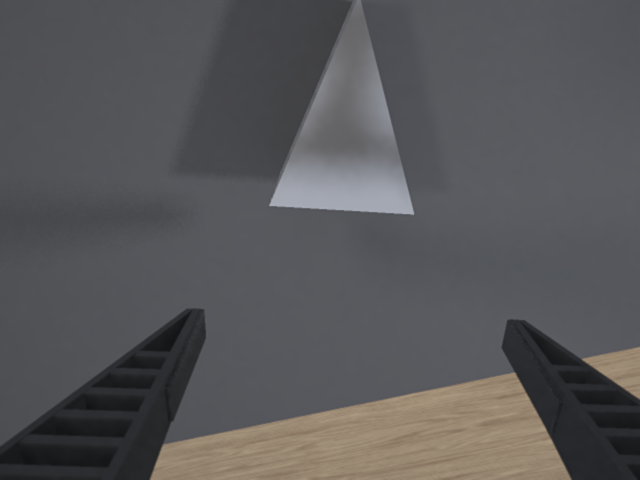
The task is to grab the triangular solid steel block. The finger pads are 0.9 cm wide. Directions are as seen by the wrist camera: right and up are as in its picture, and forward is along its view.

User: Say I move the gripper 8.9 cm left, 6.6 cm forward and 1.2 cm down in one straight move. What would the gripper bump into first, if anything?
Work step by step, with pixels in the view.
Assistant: Path of the gripper's tip: (354, 328) to (115, 328)
Height above the table: 10.1 cm to 4.7 cm
Nothing is in the way.
Answer: Nothing
